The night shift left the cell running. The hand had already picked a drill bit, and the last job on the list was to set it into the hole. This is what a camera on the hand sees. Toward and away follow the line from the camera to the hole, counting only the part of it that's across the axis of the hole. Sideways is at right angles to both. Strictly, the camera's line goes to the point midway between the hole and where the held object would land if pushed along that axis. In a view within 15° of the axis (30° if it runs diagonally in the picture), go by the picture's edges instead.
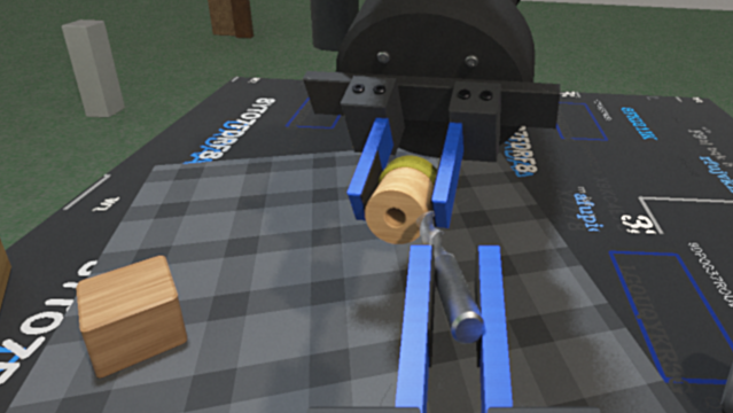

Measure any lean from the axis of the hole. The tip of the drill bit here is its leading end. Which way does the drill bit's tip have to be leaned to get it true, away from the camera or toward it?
Toward
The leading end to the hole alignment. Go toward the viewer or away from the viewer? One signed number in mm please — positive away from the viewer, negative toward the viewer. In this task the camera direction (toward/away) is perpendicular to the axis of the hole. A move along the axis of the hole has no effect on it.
7
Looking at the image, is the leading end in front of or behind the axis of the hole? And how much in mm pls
in front, 7 mm
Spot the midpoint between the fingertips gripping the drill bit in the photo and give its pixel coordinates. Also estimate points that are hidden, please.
[454, 264]
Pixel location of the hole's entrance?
[395, 217]
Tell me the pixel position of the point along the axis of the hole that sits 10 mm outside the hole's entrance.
[385, 235]
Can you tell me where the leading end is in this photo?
[425, 217]
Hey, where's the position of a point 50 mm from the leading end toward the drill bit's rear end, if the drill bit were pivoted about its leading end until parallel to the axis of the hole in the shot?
[373, 343]
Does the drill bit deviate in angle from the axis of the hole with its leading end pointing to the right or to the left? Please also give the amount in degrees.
left, 14°
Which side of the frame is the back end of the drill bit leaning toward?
Right
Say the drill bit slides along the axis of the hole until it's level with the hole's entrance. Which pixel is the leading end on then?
[427, 211]
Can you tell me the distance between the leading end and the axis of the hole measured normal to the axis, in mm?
11 mm
